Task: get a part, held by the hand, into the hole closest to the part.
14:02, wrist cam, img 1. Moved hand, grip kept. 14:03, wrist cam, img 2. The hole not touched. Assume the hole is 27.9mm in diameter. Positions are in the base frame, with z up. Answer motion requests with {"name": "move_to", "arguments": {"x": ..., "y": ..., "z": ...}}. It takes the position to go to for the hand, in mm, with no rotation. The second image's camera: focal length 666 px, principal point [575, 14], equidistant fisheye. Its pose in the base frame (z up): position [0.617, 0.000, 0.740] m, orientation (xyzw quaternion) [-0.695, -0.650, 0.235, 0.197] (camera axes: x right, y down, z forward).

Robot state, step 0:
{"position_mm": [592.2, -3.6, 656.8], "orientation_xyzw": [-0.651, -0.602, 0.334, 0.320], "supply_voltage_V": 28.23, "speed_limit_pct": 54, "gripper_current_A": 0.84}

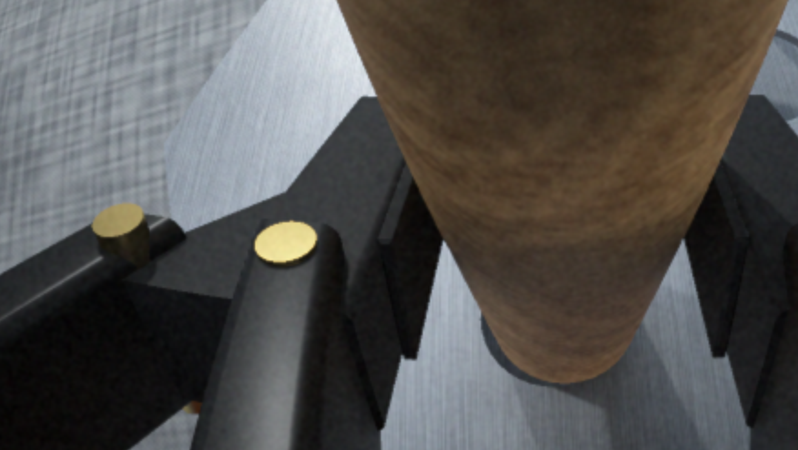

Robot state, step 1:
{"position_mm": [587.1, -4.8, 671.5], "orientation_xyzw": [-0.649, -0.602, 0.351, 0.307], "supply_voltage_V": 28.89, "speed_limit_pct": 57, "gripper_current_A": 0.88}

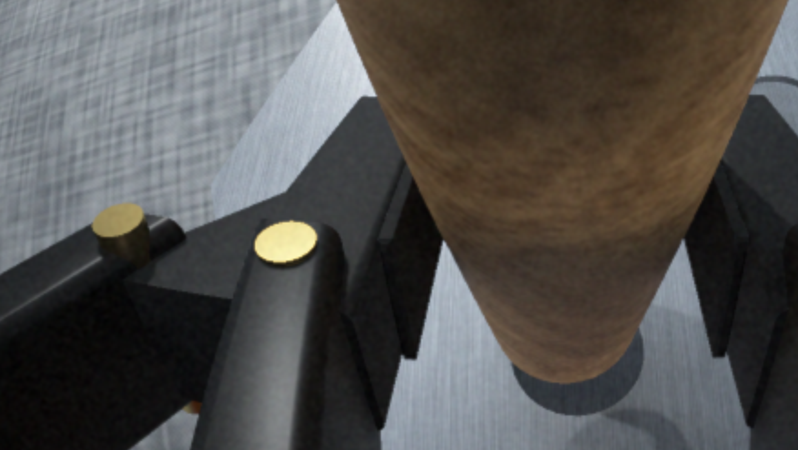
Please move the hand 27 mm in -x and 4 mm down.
{"name": "move_to", "arguments": {"x": 560.1, "y": -4.8, "z": 667.5}}
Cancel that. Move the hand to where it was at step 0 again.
{"name": "move_to", "arguments": {"x": 592.2, "y": -3.6, "z": 656.8}}
